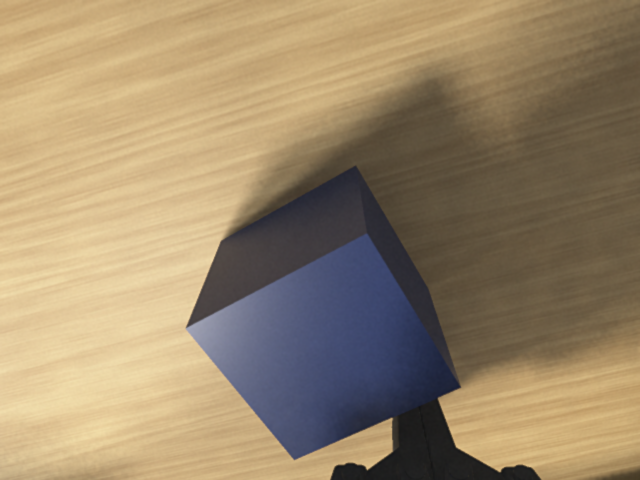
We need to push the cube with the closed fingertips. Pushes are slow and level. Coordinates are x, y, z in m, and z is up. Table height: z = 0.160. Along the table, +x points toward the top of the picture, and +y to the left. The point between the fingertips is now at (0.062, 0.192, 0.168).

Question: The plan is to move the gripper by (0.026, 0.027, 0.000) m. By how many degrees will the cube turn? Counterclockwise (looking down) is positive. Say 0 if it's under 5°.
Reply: -31

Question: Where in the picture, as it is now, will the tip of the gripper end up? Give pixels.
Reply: (324, 334)

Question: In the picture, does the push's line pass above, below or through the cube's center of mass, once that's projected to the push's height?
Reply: Below it
